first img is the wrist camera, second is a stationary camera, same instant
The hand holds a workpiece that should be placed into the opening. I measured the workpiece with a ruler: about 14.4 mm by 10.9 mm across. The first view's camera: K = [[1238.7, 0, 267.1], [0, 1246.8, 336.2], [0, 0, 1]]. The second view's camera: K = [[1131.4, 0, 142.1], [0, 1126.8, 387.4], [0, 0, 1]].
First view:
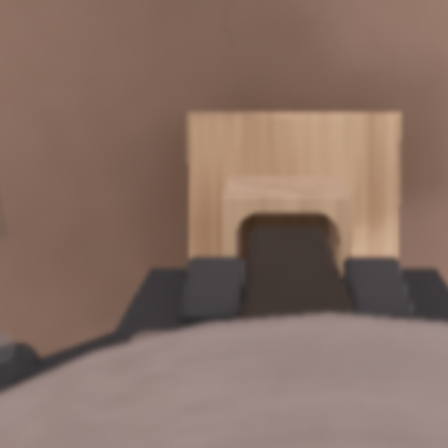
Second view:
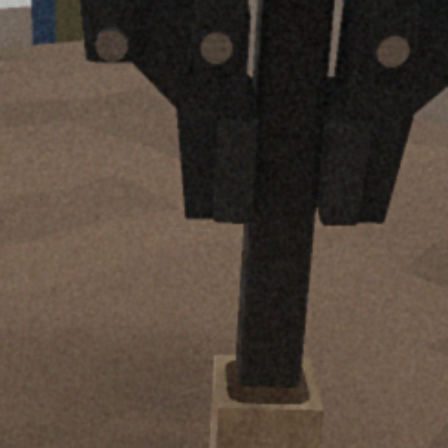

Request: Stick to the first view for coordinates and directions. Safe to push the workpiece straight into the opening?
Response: Yes. It's lined up and straight, so slide it straight in.
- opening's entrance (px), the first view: (287, 276)
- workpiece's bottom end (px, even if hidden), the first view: (287, 277)
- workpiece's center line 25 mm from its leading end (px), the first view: (291, 312)
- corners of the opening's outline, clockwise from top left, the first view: (235, 212), (340, 212), (338, 339), (235, 339)
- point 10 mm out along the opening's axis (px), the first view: (288, 289)
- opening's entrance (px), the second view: (266, 381)
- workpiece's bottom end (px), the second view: (267, 370)
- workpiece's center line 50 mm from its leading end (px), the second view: (287, 92)
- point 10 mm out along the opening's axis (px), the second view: (270, 331)
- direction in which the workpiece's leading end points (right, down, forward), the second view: [-0.02, 0.89, 0.45]
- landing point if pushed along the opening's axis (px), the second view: (266, 380)
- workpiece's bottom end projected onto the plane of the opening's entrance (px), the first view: (287, 275)
